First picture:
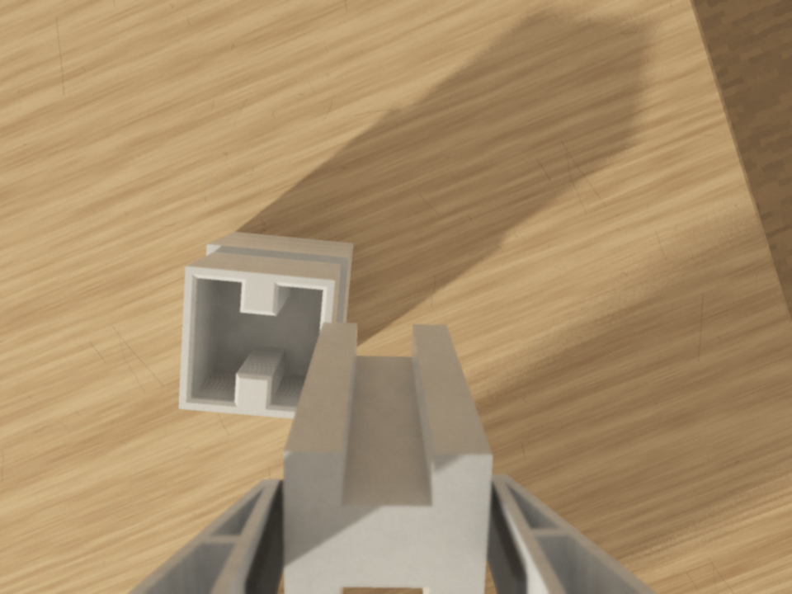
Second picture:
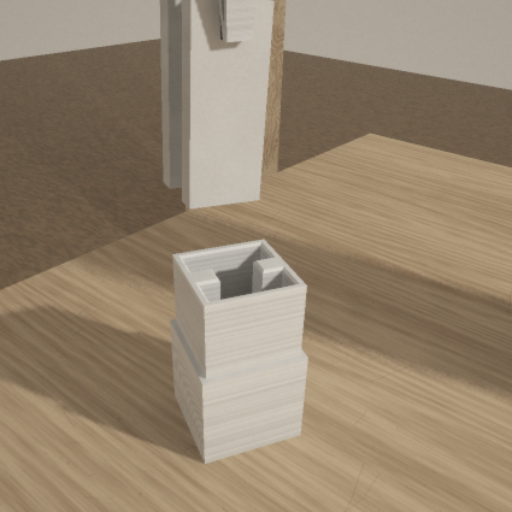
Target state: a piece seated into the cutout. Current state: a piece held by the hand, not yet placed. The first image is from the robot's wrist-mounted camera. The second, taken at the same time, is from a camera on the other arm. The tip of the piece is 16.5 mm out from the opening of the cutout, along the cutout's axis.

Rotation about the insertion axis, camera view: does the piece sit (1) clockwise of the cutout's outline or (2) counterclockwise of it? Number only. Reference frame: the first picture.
2
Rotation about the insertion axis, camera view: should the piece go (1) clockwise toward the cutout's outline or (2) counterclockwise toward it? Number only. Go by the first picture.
1
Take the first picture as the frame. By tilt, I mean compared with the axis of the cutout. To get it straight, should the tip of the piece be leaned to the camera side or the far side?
Lean it 2.4° to the far side.
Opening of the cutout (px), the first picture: [255, 345]
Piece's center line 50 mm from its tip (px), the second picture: [214, 46]
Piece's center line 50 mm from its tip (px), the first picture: [385, 491]
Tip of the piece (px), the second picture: [210, 190]
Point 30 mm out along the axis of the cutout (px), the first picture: [230, 382]
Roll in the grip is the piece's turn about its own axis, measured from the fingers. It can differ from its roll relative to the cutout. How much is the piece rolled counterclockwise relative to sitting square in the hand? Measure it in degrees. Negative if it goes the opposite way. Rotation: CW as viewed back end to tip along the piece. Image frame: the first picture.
-2.2
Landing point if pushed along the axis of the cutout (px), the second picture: [210, 230]
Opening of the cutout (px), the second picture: [237, 269]
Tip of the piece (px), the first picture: [383, 382]
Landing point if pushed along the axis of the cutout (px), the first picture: [382, 362]
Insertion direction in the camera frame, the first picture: [-0.03, -0.18, 0.98]
